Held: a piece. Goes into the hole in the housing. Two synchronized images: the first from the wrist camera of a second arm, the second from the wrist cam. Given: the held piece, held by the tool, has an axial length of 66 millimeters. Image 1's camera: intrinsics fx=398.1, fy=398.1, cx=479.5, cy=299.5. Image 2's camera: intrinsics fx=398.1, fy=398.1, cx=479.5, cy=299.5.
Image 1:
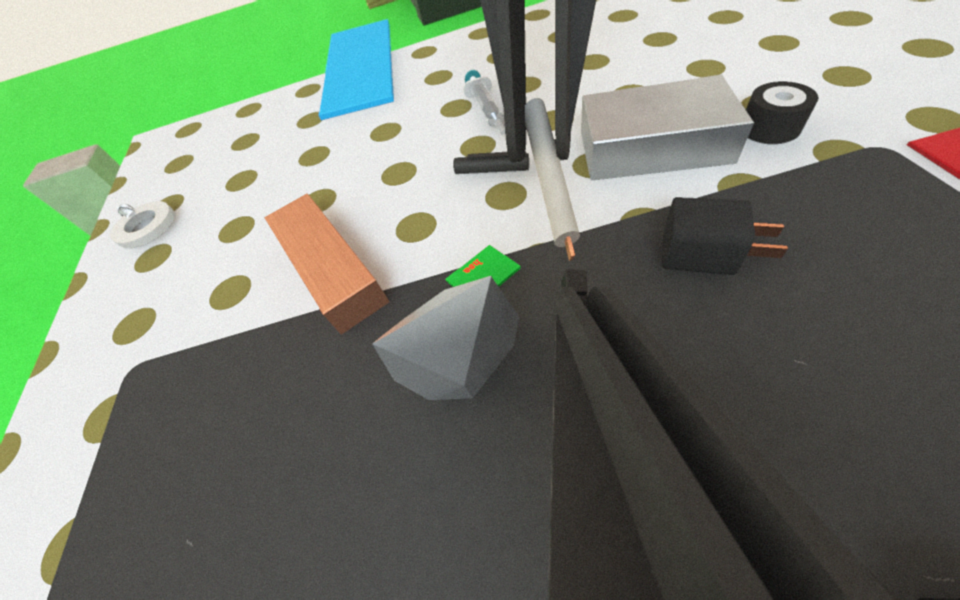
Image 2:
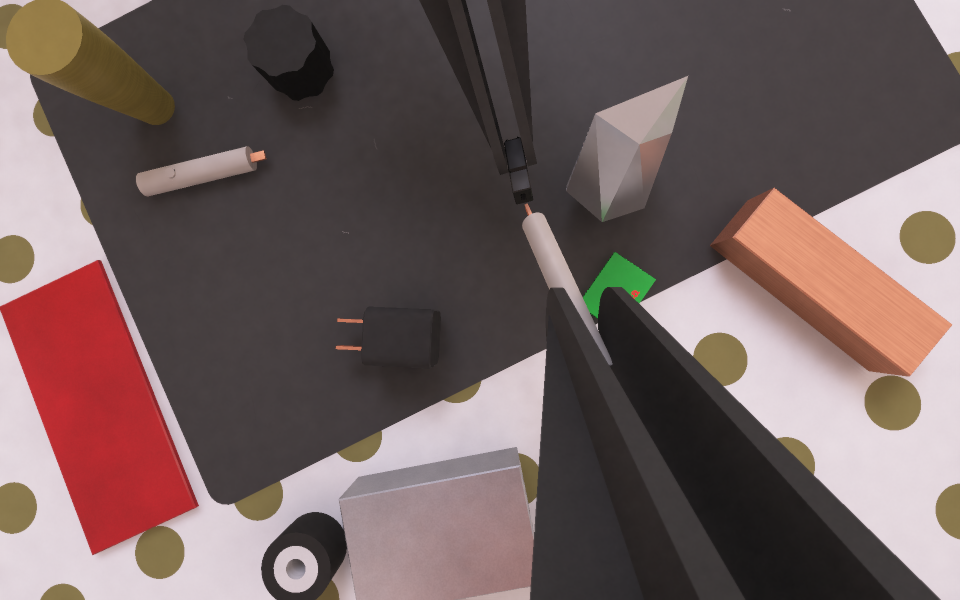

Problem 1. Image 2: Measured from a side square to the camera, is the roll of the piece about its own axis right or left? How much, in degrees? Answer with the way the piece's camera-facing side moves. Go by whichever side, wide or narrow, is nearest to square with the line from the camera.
Hard to tell from this view: somewhere between 8° left and 32° right. A closer look or another angle would help.

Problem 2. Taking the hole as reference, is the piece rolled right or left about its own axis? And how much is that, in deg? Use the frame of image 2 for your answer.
Can't tell exactly from this view: somewhere between 18° left and 22° right. I'd look again from closer, or from another side.

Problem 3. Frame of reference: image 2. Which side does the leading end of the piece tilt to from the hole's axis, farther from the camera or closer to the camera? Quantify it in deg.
farther, 5°

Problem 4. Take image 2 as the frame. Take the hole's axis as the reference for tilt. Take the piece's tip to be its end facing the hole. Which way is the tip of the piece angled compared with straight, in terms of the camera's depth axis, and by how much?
Away from the camera, 5°

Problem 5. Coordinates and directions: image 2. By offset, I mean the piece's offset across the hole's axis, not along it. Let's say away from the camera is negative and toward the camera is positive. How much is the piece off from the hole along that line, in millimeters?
+2.4 mm

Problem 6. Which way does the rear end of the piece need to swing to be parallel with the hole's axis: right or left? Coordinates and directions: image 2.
left

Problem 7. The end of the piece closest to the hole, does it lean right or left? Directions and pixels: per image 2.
It leans left.

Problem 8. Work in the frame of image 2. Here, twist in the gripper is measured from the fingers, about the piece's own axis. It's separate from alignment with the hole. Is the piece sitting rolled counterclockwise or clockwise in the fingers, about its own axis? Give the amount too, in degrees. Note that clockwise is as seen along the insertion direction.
Hard to tell from this view: probably between 5° counterclockwise and 45° counterclockwise. A closer look or another angle would help.

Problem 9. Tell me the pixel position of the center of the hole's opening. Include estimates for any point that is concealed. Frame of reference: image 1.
[573, 275]

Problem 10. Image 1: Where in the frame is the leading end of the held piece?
[572, 257]

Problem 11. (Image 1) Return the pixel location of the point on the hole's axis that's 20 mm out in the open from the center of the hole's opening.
[570, 227]

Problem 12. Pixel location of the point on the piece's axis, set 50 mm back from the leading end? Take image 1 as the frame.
[542, 141]

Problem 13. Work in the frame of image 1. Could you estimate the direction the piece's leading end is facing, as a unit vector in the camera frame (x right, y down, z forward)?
[0.17, 0.94, -0.30]

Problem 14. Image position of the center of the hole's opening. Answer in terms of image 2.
[523, 196]

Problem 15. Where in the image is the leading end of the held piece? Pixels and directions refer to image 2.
[526, 207]

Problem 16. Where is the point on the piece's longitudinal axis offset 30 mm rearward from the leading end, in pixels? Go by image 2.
[556, 274]

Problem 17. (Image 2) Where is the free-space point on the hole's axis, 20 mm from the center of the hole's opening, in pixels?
[532, 244]

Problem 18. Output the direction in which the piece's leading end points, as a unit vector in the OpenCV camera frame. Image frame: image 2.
[-0.31, -0.87, 0.39]

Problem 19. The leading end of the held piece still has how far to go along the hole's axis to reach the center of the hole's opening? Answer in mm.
5.7 mm

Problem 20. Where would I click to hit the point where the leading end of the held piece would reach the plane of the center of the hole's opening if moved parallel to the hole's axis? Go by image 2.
[524, 193]

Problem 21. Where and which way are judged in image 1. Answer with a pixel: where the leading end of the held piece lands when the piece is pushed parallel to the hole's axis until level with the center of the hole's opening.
[572, 272]
